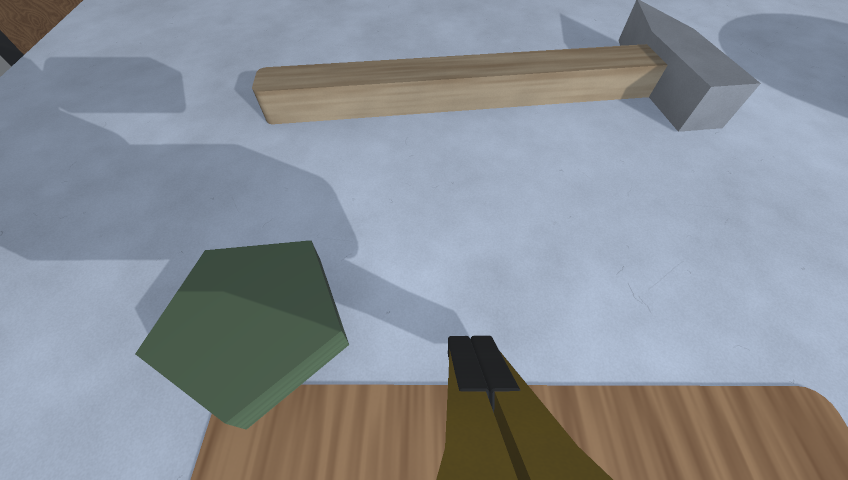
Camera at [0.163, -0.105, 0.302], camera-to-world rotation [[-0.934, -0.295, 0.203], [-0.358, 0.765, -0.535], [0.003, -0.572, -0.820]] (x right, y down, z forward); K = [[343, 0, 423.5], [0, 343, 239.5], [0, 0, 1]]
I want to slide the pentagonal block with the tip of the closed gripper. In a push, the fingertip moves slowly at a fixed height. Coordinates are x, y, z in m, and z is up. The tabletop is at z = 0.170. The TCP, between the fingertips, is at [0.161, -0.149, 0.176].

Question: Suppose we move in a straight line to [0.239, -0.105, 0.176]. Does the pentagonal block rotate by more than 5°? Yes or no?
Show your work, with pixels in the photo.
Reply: The push goes from [470, 345] to [219, 383].
In the photo, it goes mostly left.
The center of mass is at [254, 319].
The push's line passes below the center of mass.
Pushing left, below the center of mass, turns it clockwise.
Answer: Yes
